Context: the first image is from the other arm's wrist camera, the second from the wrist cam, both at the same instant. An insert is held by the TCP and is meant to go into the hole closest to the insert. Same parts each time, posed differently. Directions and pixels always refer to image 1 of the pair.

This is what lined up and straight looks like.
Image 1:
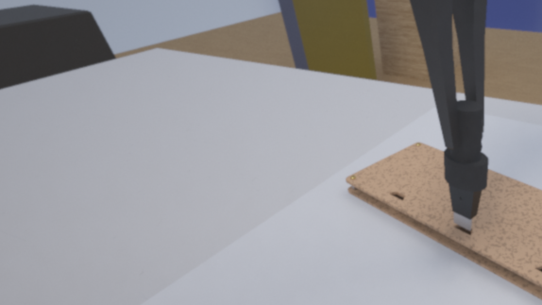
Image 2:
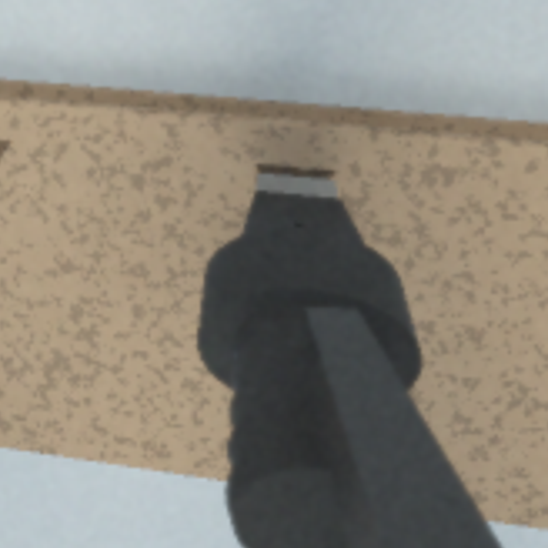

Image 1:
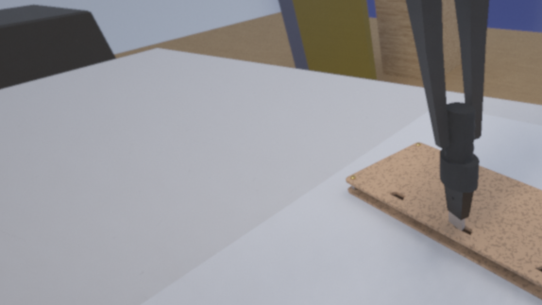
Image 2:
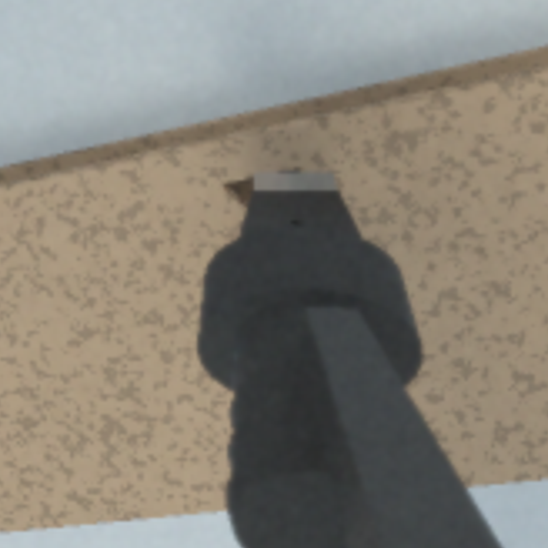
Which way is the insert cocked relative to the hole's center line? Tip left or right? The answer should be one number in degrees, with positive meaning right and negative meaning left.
-0.5

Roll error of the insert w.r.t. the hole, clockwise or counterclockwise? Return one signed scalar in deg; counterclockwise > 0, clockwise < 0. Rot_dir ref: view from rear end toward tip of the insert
-12.8

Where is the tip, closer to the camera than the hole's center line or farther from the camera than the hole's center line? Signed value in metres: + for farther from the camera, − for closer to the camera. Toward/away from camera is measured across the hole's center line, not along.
0.003

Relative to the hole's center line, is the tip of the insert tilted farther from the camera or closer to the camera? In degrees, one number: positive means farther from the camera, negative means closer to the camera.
-0.5
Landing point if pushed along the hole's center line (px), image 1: (457, 225)
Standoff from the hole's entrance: 0.000 m

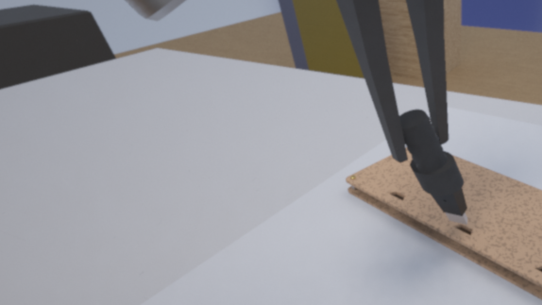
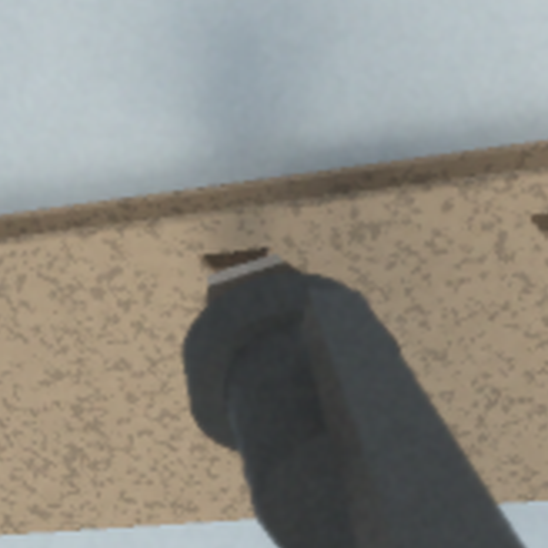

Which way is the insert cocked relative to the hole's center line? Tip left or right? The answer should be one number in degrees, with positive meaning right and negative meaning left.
18.7

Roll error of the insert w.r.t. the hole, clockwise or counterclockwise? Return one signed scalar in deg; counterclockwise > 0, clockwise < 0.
7.3

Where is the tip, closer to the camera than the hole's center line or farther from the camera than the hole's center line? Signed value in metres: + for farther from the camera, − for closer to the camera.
-0.001

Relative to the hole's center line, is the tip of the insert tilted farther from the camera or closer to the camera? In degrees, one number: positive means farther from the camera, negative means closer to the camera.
11.1
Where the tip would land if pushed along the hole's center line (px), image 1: (459, 229)
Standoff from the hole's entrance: 0.007 m
